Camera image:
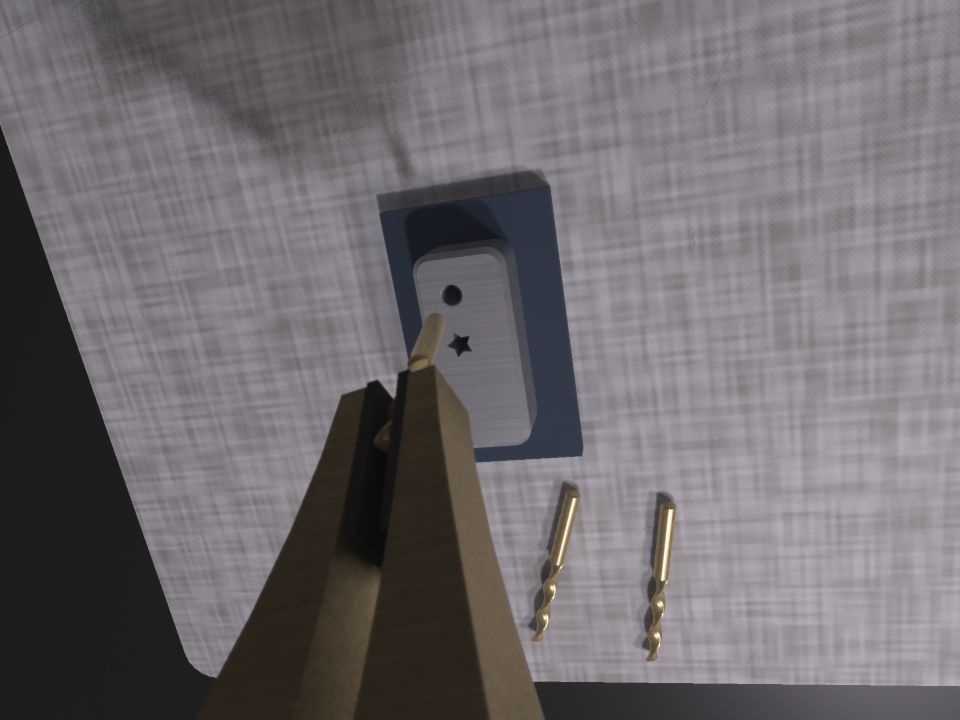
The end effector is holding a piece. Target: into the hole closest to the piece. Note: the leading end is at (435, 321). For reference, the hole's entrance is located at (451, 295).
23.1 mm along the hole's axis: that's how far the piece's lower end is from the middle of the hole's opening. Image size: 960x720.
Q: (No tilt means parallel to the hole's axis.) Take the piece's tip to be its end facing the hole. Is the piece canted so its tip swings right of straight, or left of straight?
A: Left

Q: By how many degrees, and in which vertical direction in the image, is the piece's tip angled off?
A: 5° up

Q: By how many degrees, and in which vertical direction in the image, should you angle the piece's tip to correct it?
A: 5° down

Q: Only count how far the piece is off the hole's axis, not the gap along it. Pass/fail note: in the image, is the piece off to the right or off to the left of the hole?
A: Off to the right

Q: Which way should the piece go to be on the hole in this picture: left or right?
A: left

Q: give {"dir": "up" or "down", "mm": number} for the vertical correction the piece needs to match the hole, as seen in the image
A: {"dir": "up", "mm": 1}

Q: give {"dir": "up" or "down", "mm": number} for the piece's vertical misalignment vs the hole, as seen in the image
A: {"dir": "down", "mm": 1}
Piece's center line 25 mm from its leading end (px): (420, 362)
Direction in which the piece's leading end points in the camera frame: [0.07, -0.40, 0.91]
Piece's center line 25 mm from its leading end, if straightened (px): (404, 352)
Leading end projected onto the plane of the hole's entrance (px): (457, 300)
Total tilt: 9 degrees
